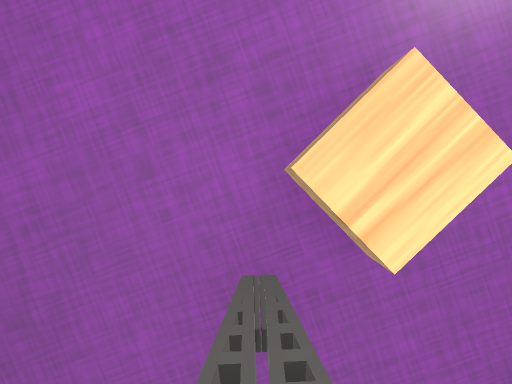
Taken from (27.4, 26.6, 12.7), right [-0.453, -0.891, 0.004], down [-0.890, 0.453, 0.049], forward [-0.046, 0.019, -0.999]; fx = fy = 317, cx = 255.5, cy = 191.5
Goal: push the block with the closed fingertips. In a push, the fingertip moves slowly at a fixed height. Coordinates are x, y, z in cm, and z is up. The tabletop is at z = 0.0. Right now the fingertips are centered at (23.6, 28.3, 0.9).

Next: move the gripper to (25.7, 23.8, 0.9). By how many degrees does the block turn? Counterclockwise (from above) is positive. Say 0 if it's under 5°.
-6
